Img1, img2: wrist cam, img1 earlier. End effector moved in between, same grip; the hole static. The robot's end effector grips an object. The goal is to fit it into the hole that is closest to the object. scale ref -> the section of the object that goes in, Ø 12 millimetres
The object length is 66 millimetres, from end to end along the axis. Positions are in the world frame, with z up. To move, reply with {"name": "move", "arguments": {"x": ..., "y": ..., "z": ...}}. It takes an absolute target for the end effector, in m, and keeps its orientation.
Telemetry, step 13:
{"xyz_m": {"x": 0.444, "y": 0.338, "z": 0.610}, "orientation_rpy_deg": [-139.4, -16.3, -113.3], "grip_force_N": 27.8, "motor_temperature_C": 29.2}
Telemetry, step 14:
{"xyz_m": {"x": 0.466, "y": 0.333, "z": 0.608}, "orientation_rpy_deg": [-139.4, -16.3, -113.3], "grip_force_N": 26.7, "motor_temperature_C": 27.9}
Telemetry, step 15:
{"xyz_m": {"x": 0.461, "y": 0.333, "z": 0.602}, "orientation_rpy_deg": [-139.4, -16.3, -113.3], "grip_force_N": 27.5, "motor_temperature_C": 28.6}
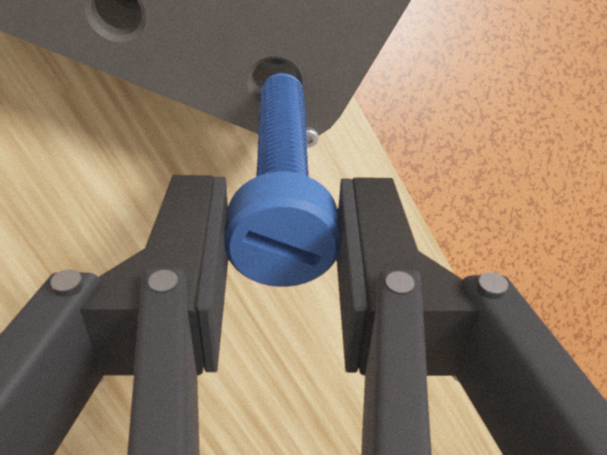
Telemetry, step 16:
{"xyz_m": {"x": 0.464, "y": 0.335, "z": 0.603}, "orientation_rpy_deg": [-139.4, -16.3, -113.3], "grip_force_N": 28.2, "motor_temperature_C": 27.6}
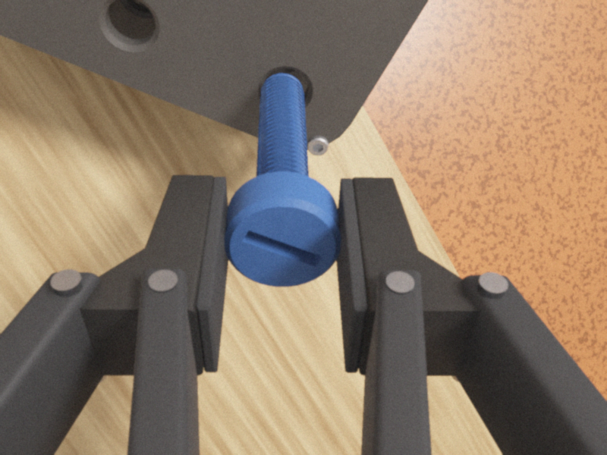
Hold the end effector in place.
{"name": "move", "arguments": {"x": 0.464, "y": 0.335, "z": 0.603}}
